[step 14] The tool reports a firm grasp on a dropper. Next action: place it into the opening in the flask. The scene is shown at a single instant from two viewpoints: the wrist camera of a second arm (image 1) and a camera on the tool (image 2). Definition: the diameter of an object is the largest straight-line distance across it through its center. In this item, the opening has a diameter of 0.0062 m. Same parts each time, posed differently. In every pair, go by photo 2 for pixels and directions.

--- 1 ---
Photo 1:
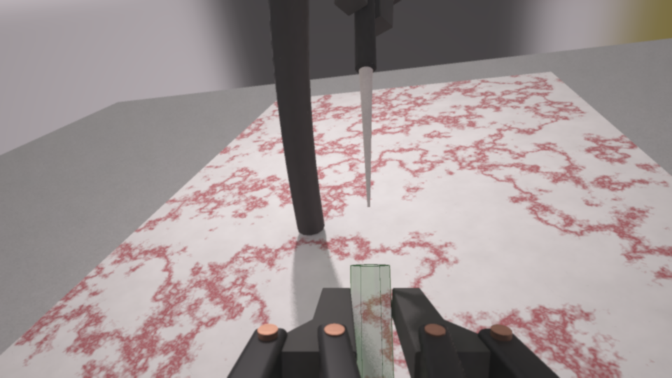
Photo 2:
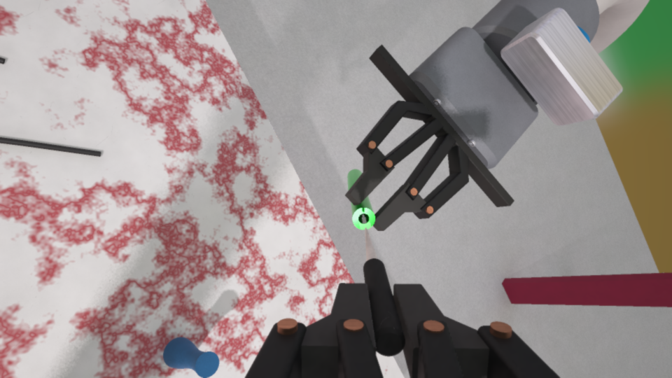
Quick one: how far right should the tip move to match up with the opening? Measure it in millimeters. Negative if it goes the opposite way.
0
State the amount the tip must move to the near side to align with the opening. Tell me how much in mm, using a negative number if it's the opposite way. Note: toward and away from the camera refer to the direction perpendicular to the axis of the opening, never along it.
0
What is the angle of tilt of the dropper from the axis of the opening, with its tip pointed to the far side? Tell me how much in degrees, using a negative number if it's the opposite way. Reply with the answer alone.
0
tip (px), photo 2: (365, 228)
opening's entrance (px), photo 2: (363, 218)
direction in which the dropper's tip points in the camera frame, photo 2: [0.02, -0.18, 0.98]

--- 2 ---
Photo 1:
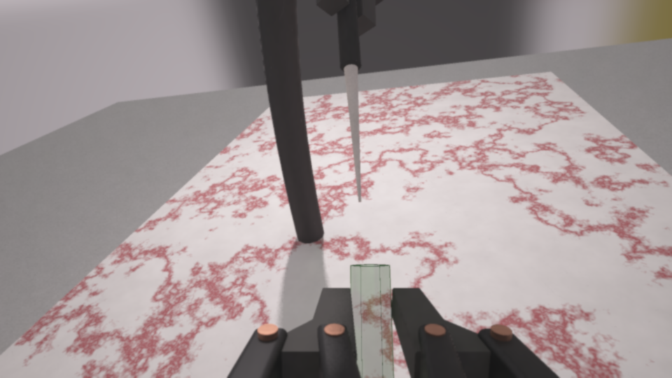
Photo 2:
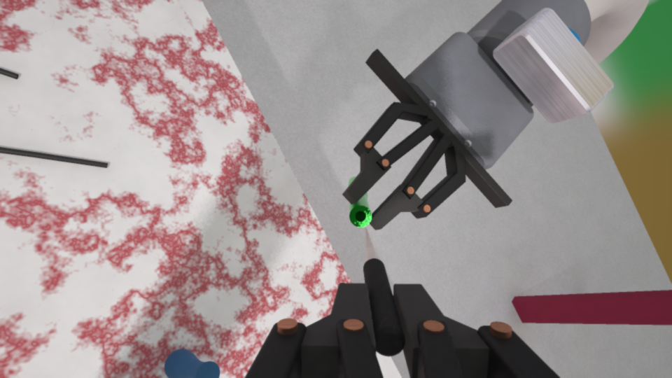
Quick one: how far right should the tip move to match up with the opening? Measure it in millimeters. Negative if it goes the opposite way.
-2
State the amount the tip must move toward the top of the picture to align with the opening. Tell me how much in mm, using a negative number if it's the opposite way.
+2
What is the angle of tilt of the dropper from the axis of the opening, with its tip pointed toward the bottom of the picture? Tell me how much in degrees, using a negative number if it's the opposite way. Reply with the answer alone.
-3
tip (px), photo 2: (365, 228)
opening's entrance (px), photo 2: (360, 216)
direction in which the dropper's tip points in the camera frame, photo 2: [0.02, -0.18, 0.98]

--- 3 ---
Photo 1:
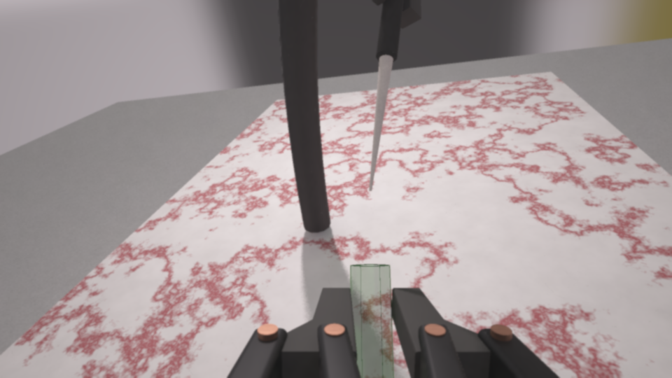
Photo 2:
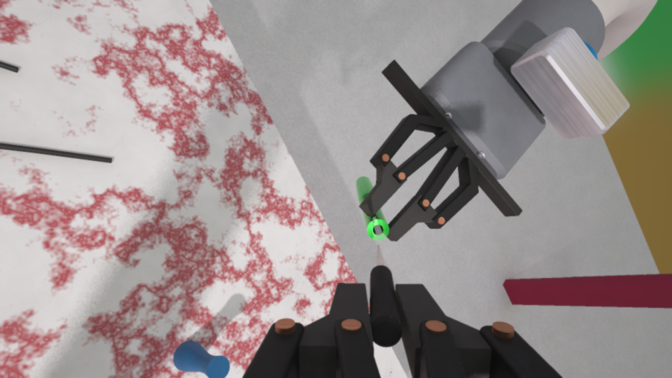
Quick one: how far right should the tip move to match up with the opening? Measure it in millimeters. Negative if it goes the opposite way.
+2
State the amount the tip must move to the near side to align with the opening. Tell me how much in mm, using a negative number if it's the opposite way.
0
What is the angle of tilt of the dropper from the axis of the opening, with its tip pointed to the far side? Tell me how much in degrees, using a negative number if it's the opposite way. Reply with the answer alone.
+8
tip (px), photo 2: (378, 245)
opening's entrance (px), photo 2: (378, 229)
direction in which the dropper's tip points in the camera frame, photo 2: [0.10, -0.06, 0.99]

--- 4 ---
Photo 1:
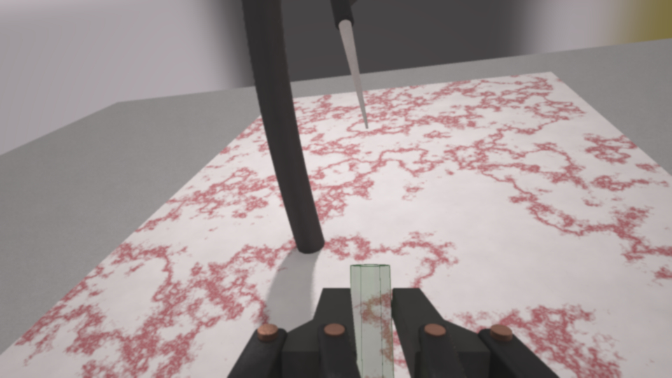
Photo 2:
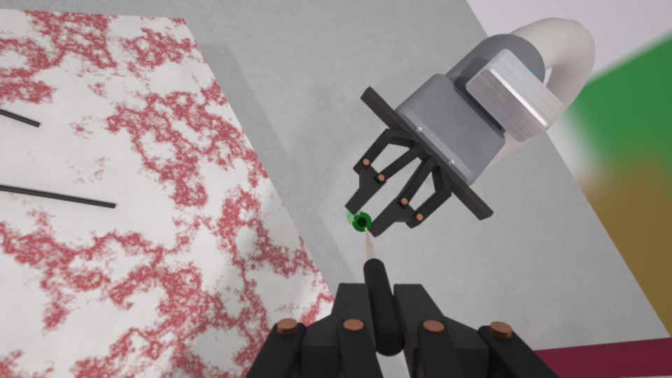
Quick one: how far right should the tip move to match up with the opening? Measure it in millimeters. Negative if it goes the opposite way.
+1
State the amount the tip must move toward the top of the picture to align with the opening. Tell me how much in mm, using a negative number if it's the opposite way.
+1
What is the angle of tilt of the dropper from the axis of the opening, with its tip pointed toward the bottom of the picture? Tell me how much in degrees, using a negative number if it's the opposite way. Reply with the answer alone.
-12
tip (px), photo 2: (365, 228)
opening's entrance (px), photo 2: (361, 222)
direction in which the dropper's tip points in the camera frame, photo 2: [0.02, -0.18, 0.98]

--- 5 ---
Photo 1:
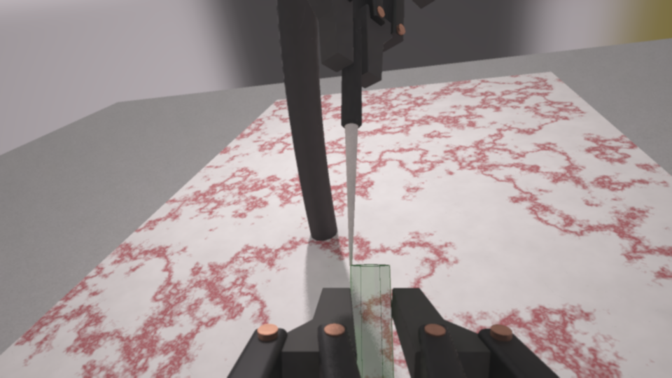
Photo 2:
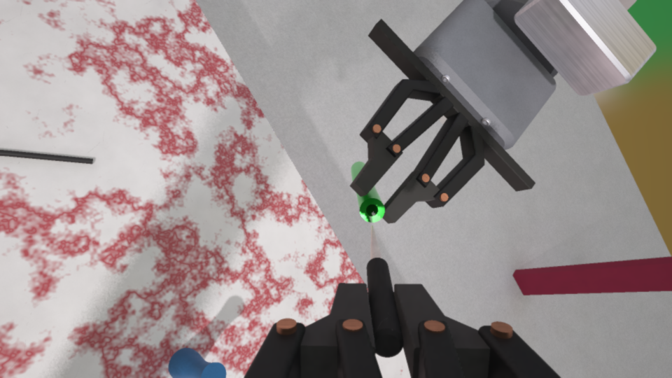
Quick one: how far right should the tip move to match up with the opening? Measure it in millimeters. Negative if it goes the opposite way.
+2
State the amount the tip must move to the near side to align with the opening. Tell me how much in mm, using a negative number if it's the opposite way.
+8
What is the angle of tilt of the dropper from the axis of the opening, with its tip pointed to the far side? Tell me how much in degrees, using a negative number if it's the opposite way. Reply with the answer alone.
0
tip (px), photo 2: (372, 226)
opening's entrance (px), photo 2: (372, 210)
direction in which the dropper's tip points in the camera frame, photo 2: [0.06, -0.19, 0.98]
